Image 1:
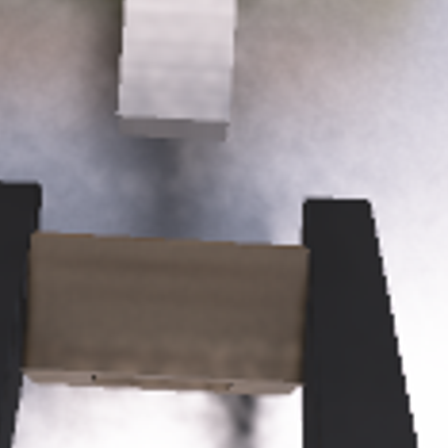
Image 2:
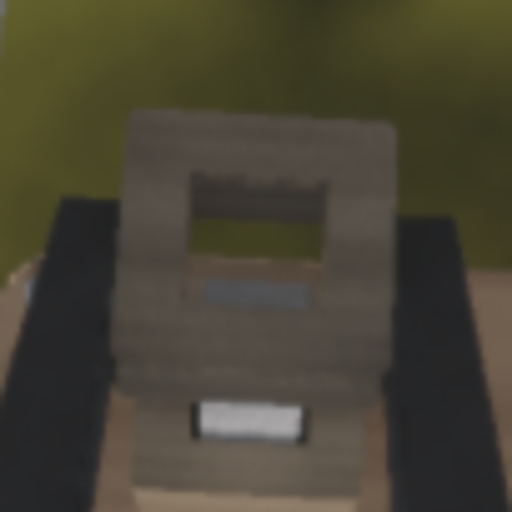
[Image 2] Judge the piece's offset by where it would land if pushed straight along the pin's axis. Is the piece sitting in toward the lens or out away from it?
out
